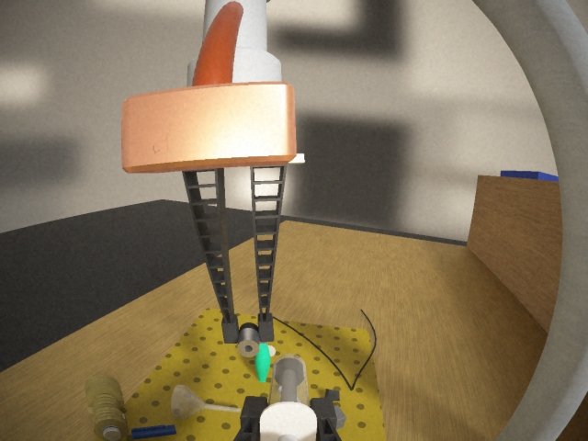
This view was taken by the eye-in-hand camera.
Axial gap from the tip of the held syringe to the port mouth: 2.8 mm
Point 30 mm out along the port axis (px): [247, 376]

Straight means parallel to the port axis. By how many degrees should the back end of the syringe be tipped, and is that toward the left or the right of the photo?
6°, toward the right.

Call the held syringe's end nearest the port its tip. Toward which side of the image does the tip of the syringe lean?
Right

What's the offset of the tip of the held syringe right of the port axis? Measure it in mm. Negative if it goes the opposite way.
28.2
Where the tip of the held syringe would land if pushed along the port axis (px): [289, 353]
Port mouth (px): [248, 348]

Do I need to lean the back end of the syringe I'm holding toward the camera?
No.
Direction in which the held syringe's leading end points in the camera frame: [0.00, 0.01, 1.00]

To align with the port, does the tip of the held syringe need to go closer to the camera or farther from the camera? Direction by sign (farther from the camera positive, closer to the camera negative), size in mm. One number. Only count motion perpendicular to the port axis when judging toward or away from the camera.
-6.3

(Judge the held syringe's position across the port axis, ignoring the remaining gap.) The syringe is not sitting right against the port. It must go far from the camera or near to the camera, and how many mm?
Near to the camera, by 6.3 mm.
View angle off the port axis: 36°
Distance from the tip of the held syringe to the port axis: 28.9 mm
